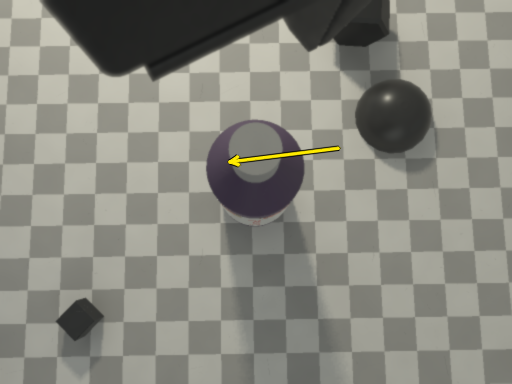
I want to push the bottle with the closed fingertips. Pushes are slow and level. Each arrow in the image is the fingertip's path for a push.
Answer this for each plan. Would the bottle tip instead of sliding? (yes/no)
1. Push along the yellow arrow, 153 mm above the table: yes
